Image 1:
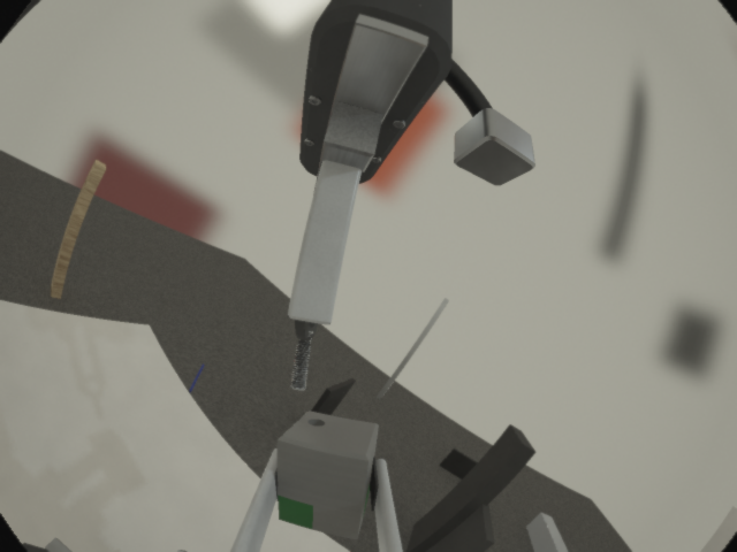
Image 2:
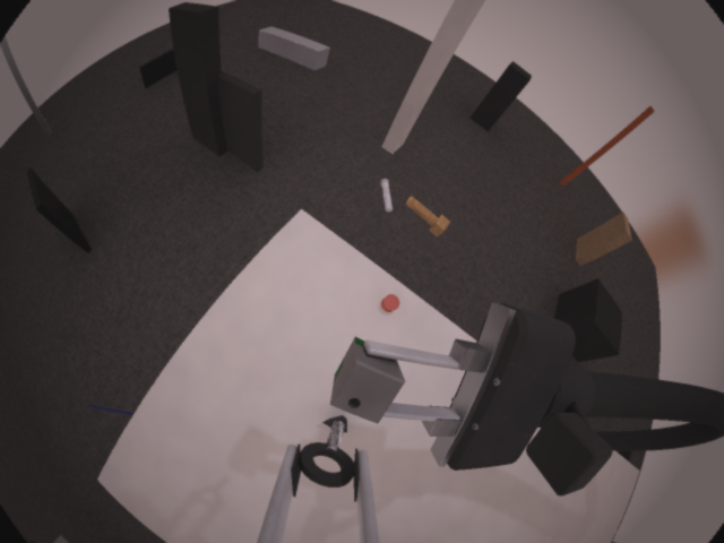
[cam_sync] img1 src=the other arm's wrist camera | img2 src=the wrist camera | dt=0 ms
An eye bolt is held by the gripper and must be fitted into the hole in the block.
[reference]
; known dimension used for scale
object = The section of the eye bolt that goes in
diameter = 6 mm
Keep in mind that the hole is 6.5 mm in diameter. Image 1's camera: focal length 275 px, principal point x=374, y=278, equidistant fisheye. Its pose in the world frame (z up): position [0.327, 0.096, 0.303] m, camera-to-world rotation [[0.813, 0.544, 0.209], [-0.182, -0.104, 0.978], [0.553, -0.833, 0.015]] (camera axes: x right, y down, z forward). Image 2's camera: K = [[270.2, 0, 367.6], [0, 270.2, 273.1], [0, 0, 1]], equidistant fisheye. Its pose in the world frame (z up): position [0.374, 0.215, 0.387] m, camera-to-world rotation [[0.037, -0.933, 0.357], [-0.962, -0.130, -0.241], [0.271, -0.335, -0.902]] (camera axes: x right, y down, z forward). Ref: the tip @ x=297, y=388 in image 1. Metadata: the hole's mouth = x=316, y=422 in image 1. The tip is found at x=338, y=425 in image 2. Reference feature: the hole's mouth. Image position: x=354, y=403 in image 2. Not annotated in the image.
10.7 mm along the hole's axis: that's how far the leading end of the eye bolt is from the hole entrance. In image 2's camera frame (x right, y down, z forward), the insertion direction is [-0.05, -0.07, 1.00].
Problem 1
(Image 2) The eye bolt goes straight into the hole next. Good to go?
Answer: Not yet. Swing the eye bolt's rear end 6.0° right and 3.3° away from the camera, pivoting on its tip. Shift the eye bolt 7.4 mm right and 7.3 mm towards the camera. Then push it straight in.
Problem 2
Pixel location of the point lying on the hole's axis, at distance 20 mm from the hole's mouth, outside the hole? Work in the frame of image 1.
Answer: x=320, y=372
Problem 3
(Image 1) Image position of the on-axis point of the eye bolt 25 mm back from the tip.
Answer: x=307, y=325
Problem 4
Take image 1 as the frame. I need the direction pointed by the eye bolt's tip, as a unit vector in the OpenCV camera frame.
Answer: [-0.14, 0.97, -0.22]
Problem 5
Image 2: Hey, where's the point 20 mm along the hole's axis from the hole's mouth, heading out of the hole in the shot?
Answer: x=354, y=425
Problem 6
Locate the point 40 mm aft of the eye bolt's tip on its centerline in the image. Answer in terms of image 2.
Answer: x=322, y=479
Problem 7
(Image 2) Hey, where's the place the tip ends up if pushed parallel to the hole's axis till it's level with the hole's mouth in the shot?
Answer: x=339, y=413
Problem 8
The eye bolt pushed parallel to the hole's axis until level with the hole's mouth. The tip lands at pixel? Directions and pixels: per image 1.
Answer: x=296, y=413
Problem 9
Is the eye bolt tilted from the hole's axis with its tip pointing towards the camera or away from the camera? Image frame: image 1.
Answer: towards
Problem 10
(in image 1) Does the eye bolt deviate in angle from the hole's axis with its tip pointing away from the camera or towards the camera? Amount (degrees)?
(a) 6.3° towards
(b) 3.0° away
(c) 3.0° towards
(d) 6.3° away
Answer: a
